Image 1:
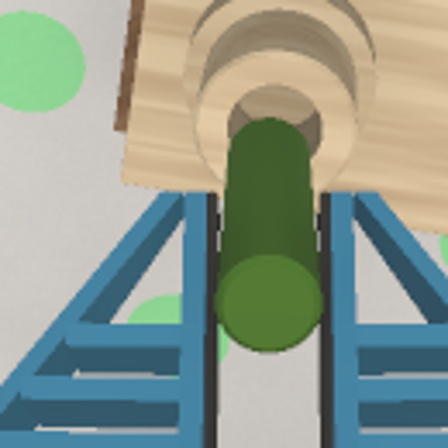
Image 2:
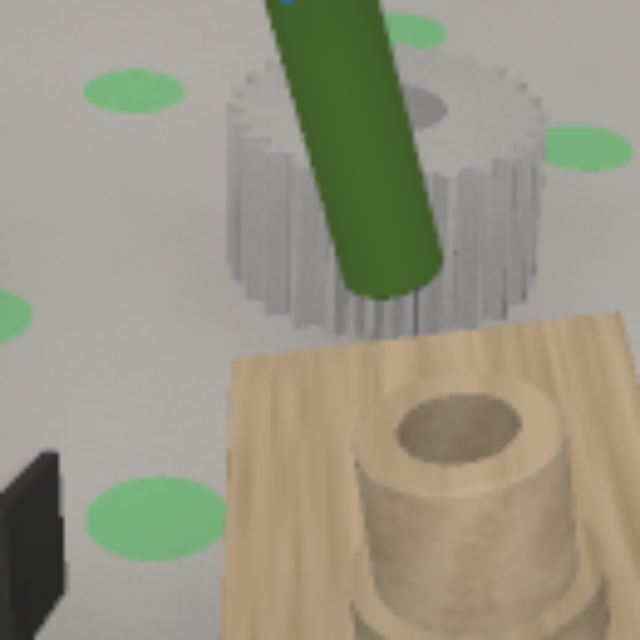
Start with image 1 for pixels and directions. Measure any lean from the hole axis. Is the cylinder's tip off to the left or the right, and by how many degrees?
The left, 2°
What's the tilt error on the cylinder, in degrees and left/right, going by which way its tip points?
2° left
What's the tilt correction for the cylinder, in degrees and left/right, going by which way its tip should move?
2° right
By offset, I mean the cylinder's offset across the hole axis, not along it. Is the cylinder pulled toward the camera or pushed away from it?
pulled
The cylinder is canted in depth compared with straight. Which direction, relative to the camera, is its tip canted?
Away from the camera
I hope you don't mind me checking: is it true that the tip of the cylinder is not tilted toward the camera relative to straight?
Yes
